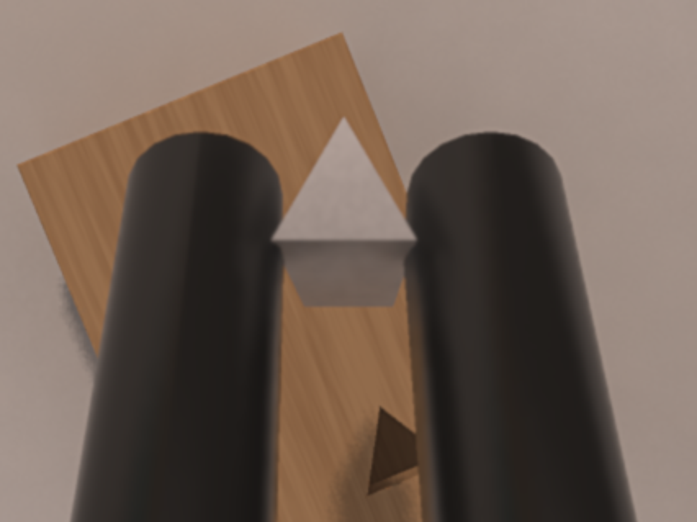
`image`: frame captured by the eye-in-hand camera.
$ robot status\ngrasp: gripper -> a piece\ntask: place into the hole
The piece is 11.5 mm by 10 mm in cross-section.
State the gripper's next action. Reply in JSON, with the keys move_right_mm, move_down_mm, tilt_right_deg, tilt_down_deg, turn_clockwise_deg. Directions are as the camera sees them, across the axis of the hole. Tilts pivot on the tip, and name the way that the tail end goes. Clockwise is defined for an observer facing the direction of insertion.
{"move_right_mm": 9.2, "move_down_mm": 29.9, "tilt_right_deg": 2, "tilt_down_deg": 10, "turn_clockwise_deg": -22}

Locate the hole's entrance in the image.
(399,455)

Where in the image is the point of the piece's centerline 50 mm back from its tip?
(345,232)

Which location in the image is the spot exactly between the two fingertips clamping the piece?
(343,213)

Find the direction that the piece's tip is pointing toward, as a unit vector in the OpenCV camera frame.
[0.03, 0.11, 0.99]

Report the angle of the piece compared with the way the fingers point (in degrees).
47 degrees

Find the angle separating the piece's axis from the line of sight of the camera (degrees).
5 degrees

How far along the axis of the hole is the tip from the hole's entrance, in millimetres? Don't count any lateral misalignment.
Hard to tell when looking along the axis: about 24 to 48 mm. A side view would settle it.

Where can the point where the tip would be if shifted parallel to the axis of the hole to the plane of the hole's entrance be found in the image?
(340,264)

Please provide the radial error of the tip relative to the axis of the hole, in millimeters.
31.3 mm
